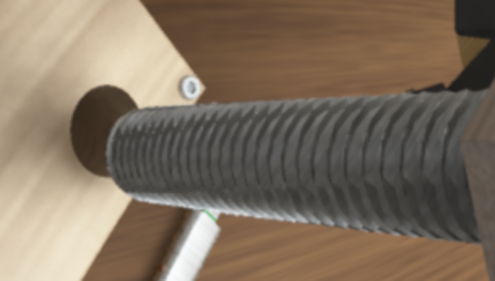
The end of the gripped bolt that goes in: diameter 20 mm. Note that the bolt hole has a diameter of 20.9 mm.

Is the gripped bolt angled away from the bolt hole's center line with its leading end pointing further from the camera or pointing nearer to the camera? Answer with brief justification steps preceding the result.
Leading end at [144, 153]
50 mm back along its center line: [283, 159]
If it were straight, that would be at [321, 155]
The difference has a component of 34.6 px nearer to the camera
At about 3.92 px/mm, that's 34.6 / 3.92 = 8.8 mm
Its rear end leans asin(8.8 / 50) = 10° that way, so its leading end points further from the camera
Answer: further
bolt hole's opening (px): [108, 131]
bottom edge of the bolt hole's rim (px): [108, 177]
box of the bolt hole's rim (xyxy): [70, 85, 143, 177]
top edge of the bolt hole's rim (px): [108, 84]
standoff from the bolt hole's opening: 14.2 mm
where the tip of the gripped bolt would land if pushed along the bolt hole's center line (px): [107, 153]
